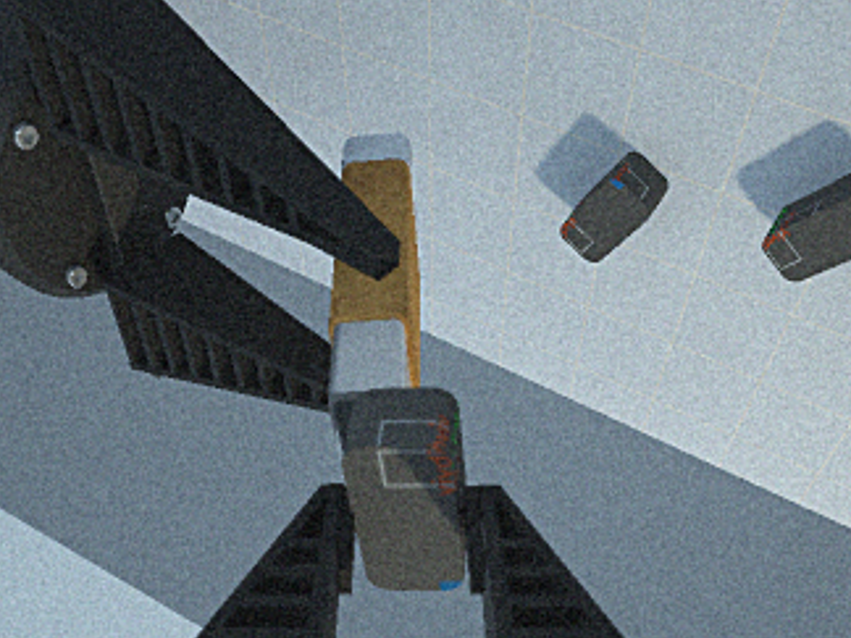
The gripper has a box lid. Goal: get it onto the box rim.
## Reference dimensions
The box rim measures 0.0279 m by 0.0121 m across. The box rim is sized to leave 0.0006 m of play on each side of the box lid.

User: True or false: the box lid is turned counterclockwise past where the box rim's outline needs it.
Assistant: True
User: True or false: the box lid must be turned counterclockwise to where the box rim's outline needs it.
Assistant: False
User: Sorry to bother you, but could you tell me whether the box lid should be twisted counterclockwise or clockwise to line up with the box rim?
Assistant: Clockwise
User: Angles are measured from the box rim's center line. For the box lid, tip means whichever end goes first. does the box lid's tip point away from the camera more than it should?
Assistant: yes
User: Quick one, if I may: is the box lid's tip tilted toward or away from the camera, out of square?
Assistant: Away
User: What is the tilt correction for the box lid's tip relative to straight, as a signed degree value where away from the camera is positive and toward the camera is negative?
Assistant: -3°
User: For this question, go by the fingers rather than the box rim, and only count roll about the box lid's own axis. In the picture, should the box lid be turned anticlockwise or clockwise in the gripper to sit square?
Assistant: clockwise
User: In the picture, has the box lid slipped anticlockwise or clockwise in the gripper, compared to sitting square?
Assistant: anticlockwise
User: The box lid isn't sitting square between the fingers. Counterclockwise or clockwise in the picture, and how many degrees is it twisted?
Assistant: Counterclockwise, 7°
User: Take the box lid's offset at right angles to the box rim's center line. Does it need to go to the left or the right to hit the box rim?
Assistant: left
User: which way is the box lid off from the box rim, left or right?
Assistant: right
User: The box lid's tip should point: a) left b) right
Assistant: a
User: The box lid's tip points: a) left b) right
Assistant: b
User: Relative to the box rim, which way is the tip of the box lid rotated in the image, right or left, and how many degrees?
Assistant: Right, 6 degrees
